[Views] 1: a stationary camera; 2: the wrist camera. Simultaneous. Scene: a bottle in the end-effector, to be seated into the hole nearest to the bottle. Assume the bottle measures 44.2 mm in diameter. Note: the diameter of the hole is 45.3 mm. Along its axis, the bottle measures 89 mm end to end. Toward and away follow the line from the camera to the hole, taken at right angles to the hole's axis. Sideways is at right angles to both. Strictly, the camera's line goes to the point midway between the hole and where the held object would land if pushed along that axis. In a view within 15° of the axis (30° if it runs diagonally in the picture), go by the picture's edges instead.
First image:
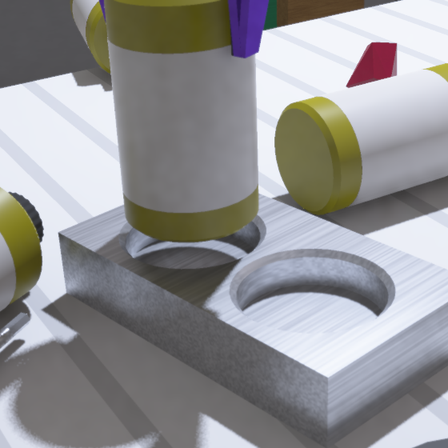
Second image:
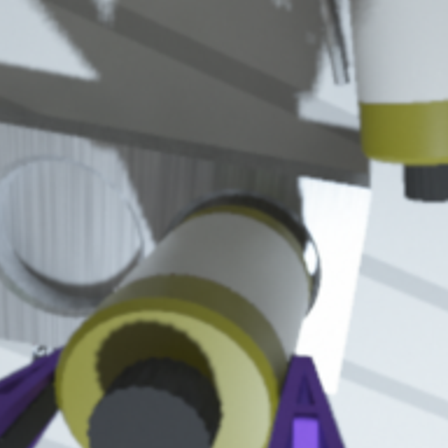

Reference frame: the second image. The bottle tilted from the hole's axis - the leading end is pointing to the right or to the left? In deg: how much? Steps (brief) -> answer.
Leading end at [236, 279]
50 mm back along its center line: [197, 350]
If it were straight, that would be at [198, 350]
The difference has a component of 0.5 px to the left
At about 4.5 px/mm, that's 0.5 / 4.5 = 0.1 mm
Its tail end leans asin(0.1 / 50) = 0° that way
Answer: 0°
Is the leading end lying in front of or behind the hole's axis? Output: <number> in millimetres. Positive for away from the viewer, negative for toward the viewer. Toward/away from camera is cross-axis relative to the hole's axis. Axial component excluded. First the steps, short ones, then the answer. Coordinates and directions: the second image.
The second image: leading end at [236, 279], hole at [241, 271]
The first image: leading end at [192, 213], hole at [192, 232]
Let g be the gap along the axis, d the offset away from the second image's camera, and s the offset to the right in the second image
s ≈ -0.1 mm
In the second image it looks 2.7 mm out along the axis: 0.36 g + 0.93 d = 2.7
In the first image it looks 6.0 mm out along the axis: 0.89 g + 0.16 d + 0.43 s = 6.0
Solving: g = 6.7 mm, d = 0.3 mm
Answer: 0.3
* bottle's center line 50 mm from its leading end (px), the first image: [183, 67]
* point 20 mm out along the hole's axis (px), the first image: [188, 177]
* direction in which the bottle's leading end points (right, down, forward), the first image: [0.05, 0.86, 0.51]
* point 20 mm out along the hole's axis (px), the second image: [229, 294]
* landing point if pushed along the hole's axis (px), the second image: [240, 272]
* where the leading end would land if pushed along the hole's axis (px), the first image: [193, 232]
